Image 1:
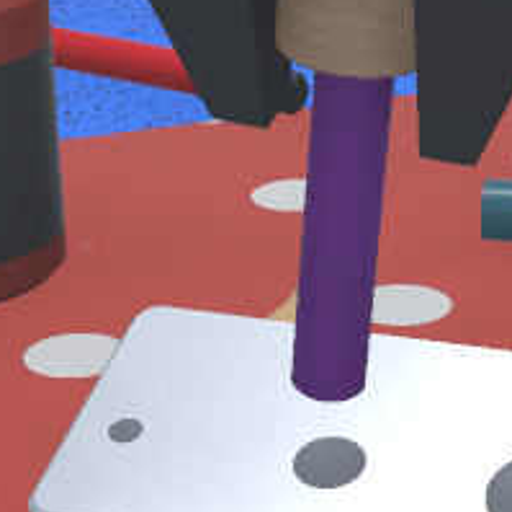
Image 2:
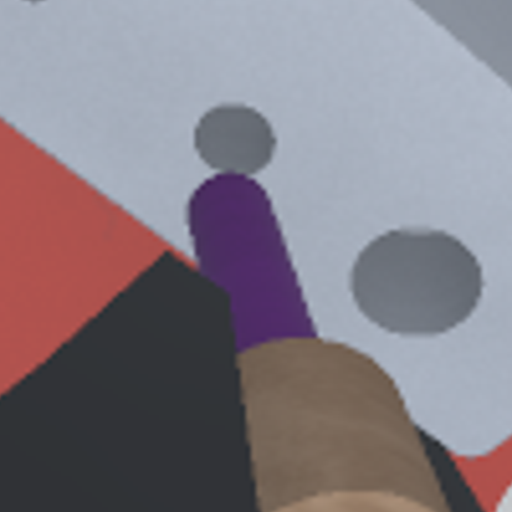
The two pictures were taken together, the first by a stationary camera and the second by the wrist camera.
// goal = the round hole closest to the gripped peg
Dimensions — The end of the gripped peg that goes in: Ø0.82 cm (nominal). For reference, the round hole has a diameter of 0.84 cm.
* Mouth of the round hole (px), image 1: [329, 462]
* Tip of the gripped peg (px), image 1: [327, 385]
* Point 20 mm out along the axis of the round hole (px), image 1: [308, 328]
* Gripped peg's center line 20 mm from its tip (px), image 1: [341, 221]
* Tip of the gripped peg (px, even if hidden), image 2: [228, 209]
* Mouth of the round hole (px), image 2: [234, 140]
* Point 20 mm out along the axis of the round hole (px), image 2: [207, 245]
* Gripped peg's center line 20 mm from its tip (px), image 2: [256, 307]
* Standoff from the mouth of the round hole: 12.0 mm
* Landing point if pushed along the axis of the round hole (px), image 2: [243, 149]
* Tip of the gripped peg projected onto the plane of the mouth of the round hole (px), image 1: [339, 464]

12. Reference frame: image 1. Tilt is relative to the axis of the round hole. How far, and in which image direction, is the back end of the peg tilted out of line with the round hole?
12° to the right

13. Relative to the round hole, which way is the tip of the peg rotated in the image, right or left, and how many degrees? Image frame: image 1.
Left, 12 degrees

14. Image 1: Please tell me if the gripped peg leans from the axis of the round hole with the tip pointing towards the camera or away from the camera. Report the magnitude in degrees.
10° towards

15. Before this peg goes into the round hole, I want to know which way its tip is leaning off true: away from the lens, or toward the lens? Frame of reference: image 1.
Toward the lens

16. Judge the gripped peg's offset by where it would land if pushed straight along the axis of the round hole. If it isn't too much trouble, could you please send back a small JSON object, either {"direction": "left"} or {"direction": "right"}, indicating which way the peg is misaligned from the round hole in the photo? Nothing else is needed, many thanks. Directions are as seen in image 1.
{"direction": "right"}

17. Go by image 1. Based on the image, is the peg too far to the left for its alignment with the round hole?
No

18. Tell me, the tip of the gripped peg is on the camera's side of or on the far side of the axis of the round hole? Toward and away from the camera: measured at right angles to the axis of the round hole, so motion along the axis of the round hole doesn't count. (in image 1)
Camera's side

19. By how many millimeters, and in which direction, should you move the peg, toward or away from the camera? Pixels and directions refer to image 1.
0.6 mm away from the camera

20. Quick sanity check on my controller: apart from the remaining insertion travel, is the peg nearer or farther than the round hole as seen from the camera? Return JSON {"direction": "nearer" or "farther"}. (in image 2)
{"direction": "farther"}

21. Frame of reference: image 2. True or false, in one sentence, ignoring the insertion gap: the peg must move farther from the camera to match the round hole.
False, it must not move farther from the camera.

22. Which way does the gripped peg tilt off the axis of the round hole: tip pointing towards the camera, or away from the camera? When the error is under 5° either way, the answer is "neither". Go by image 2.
Away

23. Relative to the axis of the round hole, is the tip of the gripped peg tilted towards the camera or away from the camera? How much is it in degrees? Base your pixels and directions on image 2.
10° away

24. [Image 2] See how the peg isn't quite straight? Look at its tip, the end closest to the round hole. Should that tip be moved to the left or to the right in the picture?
Right

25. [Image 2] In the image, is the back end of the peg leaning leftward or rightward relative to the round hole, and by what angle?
Rightward, 12°
